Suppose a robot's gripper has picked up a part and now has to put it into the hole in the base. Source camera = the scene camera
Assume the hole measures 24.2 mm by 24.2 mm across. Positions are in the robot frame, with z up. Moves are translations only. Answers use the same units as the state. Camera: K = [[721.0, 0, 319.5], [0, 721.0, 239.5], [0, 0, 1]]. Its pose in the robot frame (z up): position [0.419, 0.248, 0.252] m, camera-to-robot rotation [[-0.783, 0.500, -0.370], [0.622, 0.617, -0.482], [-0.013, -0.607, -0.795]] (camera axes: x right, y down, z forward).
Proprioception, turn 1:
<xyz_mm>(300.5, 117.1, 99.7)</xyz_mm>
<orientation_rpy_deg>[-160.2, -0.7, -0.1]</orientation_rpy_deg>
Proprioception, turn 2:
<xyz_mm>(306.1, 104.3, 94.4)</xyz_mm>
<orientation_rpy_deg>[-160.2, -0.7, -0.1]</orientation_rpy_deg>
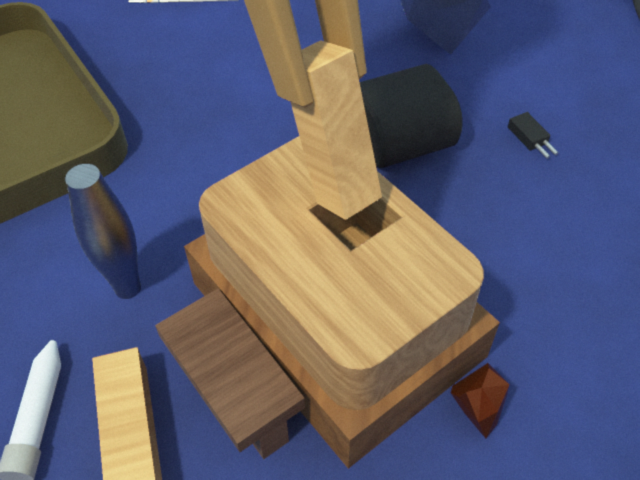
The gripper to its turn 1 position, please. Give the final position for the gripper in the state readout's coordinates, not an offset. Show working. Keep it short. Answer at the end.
Now at (306.1, 104.3, 94.4)
Move by (-5.6, 12.8, 5.3)
x: 306.1 - 5.6 = 300.5
y: 104.3 + 12.8 = 117.1
z: 94.4 + 5.3 = 99.7
=> (300.5, 117.1, 99.7)
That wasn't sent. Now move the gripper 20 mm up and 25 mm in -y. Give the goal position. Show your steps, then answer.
Now at (306.1, 104.3, 94.4)
Move by (0.0, -25.0, 20.0)
x: 306.1 + 0.0 = 306.1
y: 104.3 - 25.0 = 79.3
z: 94.4 + 20.0 = 114.4
=> (306.1, 79.3, 114.4)
